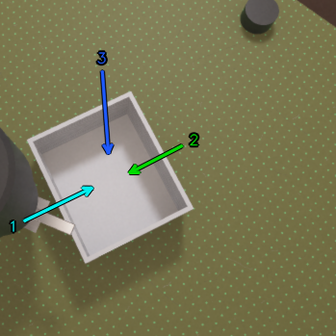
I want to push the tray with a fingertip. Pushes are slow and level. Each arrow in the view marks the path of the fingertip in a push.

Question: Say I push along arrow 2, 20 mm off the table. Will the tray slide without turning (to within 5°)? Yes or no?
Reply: Yes
